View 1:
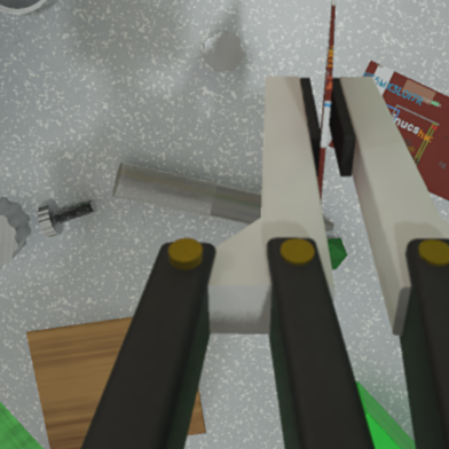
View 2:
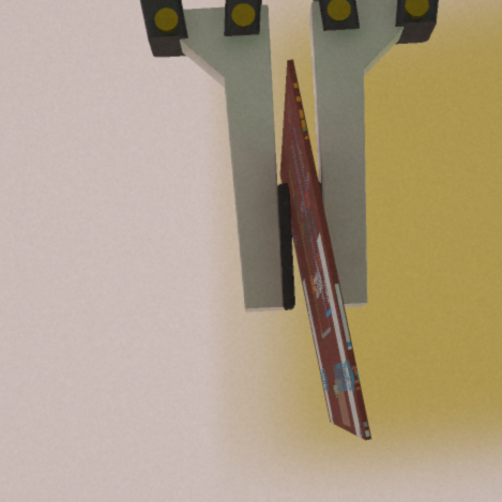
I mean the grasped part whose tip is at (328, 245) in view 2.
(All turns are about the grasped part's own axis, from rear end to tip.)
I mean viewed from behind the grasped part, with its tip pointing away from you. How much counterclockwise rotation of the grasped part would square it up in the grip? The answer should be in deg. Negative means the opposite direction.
8
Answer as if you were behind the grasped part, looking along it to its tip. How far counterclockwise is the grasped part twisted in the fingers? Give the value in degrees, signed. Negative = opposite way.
-8
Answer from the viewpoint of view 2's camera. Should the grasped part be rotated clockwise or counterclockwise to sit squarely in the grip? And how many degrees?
8° clockwise
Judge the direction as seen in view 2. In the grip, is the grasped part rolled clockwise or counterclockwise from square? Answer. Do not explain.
counterclockwise
